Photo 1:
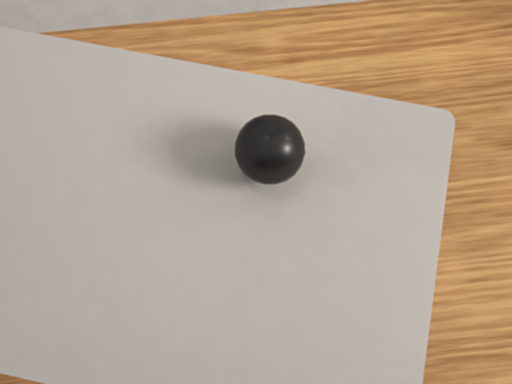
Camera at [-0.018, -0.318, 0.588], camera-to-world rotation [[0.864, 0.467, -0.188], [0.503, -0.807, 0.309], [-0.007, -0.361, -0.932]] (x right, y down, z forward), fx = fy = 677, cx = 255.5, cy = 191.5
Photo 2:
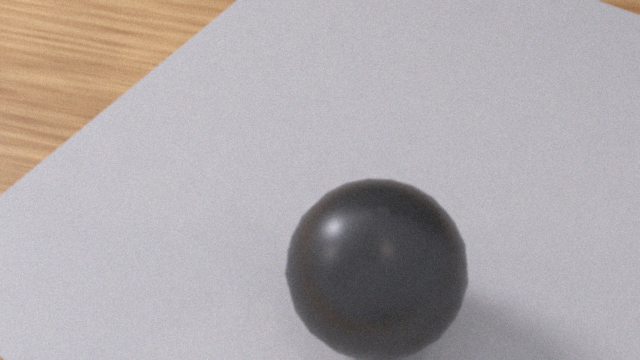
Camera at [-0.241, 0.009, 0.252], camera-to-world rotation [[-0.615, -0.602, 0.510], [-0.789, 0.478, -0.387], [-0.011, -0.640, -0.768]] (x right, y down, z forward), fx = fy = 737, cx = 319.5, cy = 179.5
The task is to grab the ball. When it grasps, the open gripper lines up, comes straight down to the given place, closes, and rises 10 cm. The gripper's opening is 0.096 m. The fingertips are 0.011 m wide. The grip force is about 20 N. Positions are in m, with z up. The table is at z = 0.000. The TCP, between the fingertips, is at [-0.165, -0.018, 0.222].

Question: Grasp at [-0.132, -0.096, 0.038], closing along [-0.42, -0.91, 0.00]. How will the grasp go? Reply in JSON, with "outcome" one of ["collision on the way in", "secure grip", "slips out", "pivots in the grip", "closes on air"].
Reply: {"outcome": "secure grip"}
